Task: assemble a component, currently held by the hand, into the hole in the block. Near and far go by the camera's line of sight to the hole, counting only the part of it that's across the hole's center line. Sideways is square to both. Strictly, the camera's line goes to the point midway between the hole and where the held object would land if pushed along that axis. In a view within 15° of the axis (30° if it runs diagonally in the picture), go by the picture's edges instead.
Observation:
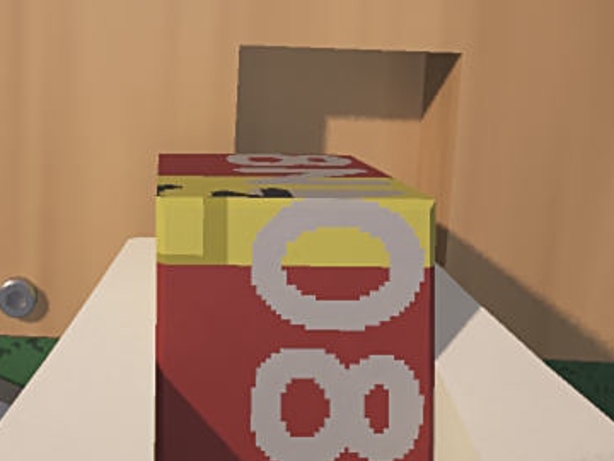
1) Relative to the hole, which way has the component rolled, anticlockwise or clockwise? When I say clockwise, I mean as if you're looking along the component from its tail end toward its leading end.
anticlockwise
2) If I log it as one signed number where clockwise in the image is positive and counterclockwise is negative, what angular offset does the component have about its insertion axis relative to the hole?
-2°
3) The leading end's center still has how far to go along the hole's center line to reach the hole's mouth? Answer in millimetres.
3 mm
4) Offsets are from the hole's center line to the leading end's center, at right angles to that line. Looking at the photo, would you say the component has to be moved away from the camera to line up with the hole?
No
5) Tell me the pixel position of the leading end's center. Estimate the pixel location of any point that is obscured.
[252, 247]
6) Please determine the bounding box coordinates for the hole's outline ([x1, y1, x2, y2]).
[229, 44, 462, 267]
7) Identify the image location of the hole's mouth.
[343, 157]
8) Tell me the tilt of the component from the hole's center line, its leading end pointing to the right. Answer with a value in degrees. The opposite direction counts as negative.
-3
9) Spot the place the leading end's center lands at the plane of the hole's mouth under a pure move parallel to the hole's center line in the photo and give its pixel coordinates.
[249, 237]
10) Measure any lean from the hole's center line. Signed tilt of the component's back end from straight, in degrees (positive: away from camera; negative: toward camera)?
-5°
